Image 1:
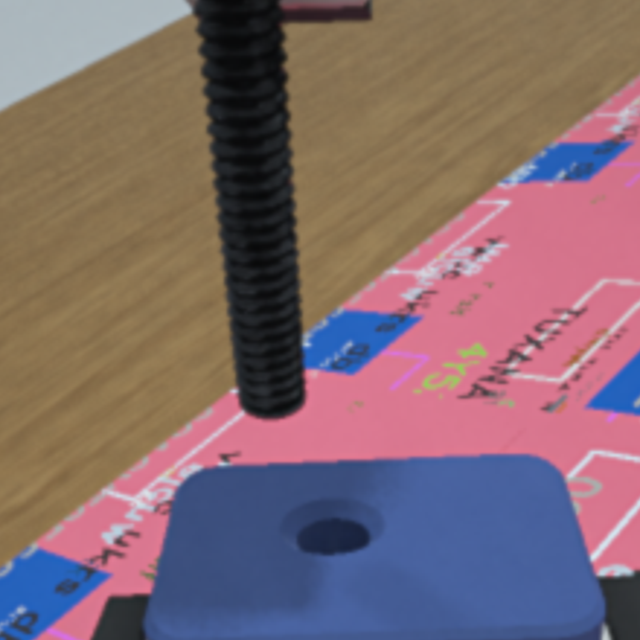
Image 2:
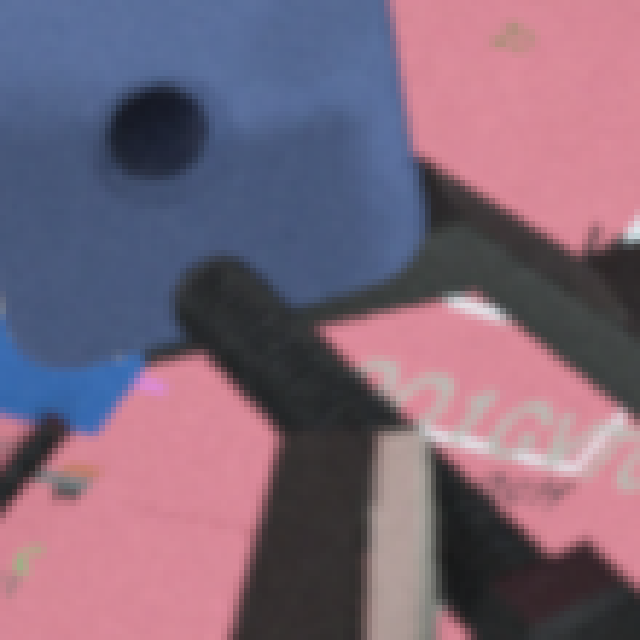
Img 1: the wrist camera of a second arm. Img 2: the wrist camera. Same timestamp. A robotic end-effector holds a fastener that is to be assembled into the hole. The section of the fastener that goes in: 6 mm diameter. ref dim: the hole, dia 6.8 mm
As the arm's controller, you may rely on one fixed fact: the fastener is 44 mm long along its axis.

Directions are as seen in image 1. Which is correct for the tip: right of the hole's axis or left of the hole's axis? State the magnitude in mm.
Left, 4 mm
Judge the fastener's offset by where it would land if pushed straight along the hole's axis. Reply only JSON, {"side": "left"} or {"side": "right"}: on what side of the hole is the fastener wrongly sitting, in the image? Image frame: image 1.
{"side": "left"}
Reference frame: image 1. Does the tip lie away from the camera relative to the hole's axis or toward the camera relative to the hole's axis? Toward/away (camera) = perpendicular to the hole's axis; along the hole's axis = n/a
Away
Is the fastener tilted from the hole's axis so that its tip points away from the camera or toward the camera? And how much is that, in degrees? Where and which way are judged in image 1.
Away, 11°
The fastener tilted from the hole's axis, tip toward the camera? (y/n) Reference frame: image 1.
No
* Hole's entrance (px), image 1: (332, 525)
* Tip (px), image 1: (272, 400)
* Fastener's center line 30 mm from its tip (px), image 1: (240, 28)
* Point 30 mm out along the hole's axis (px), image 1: (311, 186)
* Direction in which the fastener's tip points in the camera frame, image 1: [0.02, 0.70, 0.72]
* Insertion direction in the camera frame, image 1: [0.04, 0.82, 0.58]
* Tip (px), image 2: (213, 296)
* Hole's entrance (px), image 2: (162, 142)
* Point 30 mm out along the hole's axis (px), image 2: (287, 385)
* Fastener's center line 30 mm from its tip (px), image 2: (451, 536)
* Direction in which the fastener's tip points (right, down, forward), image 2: [-0.51, -0.46, 0.73]
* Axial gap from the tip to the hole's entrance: 12 mm
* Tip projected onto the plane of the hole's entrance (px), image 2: (167, 203)
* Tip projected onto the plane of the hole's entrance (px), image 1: (283, 524)
